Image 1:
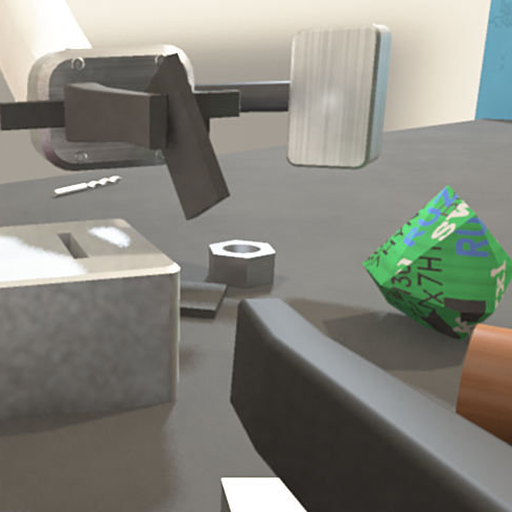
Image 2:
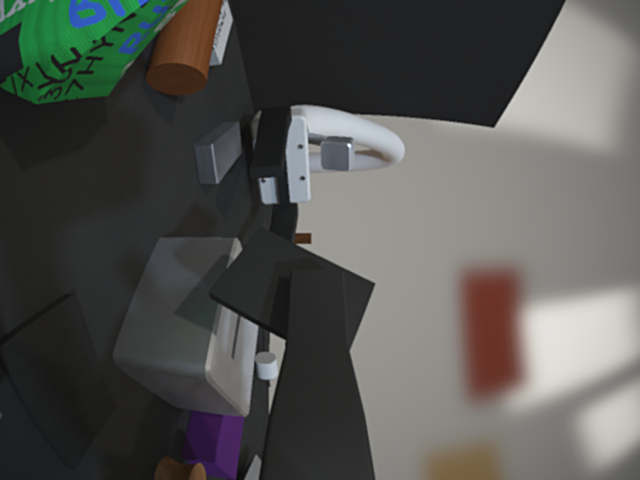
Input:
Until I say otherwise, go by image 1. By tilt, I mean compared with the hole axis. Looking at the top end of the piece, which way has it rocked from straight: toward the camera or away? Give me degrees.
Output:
Away from the camera, 19°

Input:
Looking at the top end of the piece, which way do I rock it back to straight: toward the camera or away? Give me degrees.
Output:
Toward the camera, 19°

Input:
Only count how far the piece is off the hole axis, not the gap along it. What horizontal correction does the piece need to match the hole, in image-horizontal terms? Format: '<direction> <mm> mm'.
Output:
left 41.7 mm

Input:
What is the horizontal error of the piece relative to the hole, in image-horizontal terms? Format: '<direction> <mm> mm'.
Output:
right 41.7 mm

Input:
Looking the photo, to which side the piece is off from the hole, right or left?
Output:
Right

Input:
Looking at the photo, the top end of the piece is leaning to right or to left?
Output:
left

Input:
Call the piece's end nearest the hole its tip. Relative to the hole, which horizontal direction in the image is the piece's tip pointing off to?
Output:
Right

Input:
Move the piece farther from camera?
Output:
No
